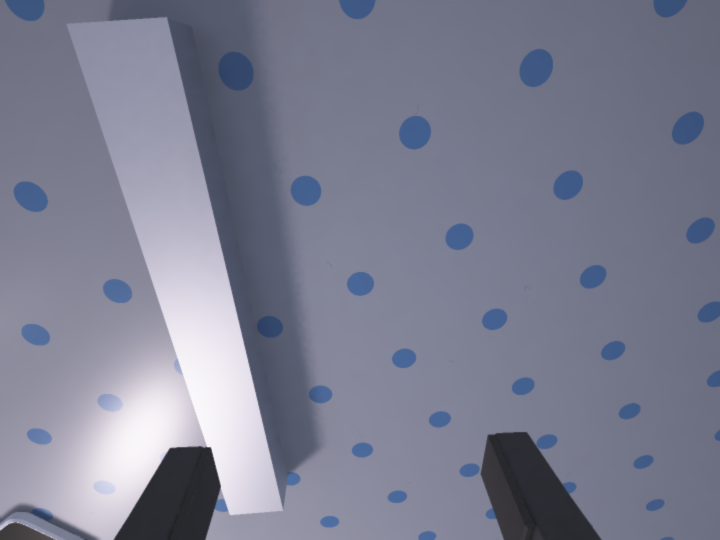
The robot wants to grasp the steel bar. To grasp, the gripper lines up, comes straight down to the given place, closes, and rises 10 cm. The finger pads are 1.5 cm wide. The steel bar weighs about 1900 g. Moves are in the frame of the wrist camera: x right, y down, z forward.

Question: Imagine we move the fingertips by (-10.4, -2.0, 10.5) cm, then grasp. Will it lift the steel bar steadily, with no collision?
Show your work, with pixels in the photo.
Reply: Open fingertips: (92, 327) and (223, 322)
Their height above the table: 1.3 cm
Way in: a finger hits the steel bar at (218, 324).
Answer: No
